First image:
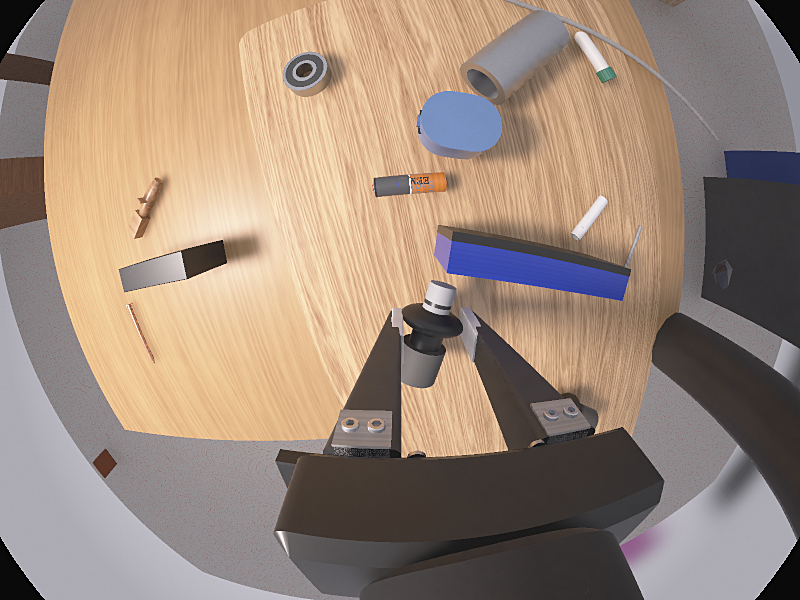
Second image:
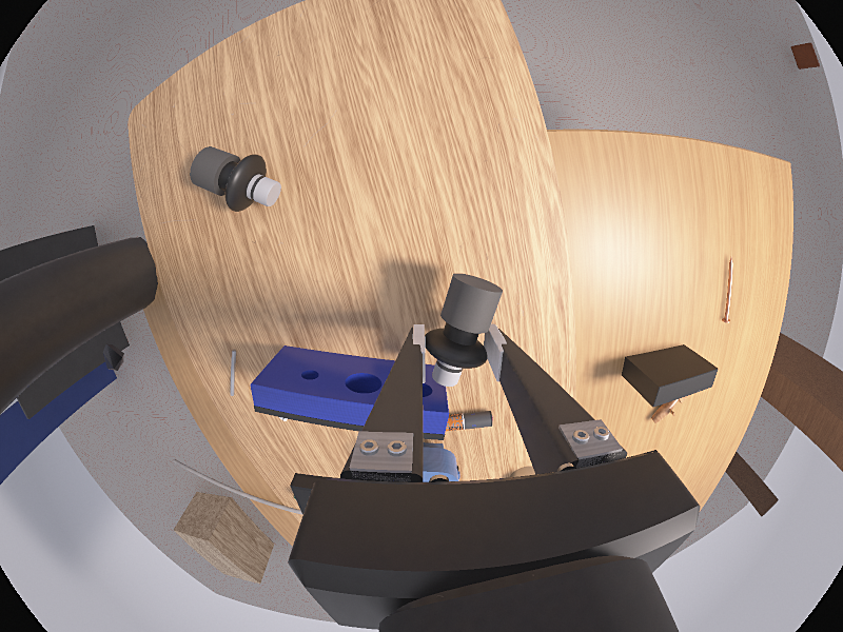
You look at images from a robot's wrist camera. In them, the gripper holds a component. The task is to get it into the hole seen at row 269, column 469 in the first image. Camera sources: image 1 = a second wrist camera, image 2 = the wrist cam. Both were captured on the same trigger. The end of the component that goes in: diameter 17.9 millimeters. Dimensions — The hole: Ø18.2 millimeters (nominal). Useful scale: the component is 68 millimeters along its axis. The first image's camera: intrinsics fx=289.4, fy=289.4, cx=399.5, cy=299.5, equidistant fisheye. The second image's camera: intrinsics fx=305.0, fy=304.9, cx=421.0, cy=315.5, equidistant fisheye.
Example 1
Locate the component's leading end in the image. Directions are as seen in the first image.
(443, 284)
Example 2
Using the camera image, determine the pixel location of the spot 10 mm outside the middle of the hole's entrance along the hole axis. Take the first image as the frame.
(466, 284)
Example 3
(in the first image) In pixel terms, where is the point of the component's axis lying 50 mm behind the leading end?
(421, 353)
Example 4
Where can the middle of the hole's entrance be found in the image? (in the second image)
(419, 389)
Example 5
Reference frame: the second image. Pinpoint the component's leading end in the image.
(444, 379)
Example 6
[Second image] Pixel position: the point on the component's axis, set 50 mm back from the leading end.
(468, 310)
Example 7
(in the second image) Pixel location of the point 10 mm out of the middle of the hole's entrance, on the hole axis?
(421, 377)
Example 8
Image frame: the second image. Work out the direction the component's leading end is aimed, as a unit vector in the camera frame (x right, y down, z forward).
[-0.26, 0.90, 0.35]
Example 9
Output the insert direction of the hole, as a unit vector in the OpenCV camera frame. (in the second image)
[-0.12, 0.93, 0.34]
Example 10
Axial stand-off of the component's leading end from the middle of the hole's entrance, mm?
11.7 mm
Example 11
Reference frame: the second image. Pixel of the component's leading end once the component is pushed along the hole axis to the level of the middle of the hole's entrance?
(441, 393)
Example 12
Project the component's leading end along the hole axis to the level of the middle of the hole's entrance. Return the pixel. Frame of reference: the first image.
(446, 266)
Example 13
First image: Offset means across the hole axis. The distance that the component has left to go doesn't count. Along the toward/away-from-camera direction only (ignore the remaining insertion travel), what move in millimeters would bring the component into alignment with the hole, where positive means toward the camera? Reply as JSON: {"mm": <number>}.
{"mm": -5.7}
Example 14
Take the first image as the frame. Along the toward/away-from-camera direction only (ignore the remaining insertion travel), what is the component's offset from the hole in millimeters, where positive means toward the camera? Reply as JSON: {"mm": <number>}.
{"mm": 5.7}
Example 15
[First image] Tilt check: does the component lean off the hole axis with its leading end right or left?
right
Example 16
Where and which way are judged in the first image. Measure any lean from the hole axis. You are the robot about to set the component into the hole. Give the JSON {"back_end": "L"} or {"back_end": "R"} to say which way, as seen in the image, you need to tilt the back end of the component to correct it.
{"back_end": "R"}
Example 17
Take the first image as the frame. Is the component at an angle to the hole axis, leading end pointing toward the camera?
no
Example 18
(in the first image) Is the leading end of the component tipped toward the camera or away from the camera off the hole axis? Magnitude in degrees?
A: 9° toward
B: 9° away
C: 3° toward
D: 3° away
D
